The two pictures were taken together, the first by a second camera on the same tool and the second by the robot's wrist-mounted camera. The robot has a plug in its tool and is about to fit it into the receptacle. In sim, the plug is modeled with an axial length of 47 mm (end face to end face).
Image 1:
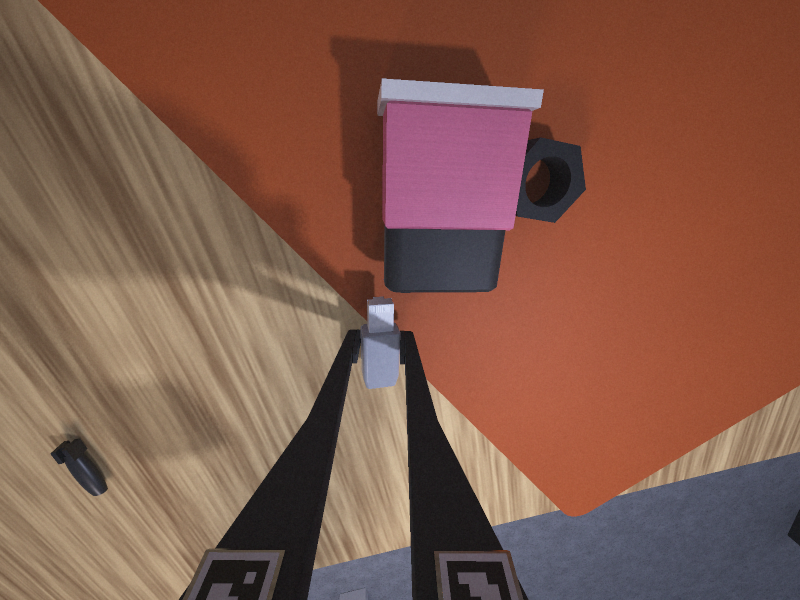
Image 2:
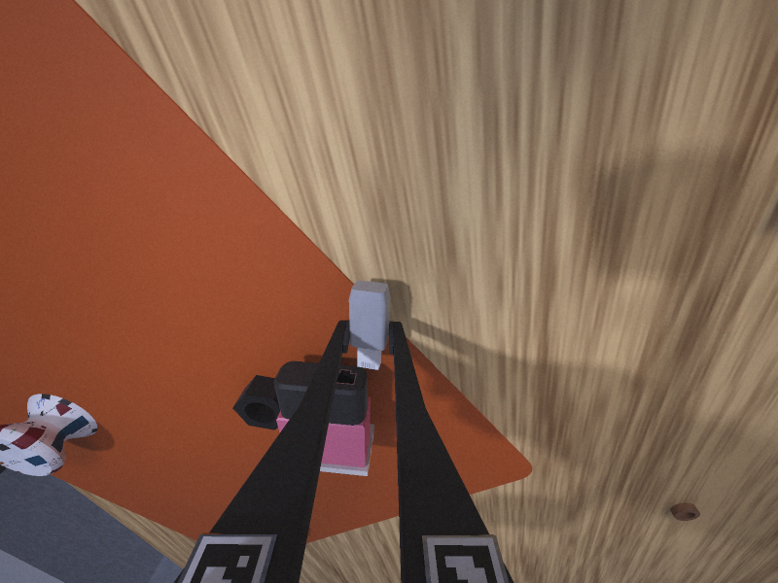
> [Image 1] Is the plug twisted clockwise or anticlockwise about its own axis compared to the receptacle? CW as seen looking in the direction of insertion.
clockwise
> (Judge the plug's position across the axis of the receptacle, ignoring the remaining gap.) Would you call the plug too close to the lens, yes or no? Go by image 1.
No
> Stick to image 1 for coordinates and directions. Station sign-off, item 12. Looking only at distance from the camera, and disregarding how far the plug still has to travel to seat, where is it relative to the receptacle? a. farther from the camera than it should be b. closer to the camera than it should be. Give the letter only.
a
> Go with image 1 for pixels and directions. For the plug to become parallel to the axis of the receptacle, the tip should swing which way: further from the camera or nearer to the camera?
further
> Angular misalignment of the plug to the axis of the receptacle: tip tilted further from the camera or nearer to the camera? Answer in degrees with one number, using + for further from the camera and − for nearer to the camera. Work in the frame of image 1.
-5
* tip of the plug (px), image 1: x=380, y=301
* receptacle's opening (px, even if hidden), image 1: x=411, y=286
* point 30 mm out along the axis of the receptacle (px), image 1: x=408, y=344
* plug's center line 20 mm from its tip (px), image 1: x=380, y=337
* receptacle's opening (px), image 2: x=343, y=378
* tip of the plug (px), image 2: x=369, y=364
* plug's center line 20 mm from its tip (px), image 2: x=369, y=334
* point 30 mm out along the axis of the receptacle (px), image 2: x=341, y=335
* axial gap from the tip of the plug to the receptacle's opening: 8 mm
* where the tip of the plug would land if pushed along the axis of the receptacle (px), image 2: x=369, y=375
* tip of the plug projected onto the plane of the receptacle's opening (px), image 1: x=380, y=284
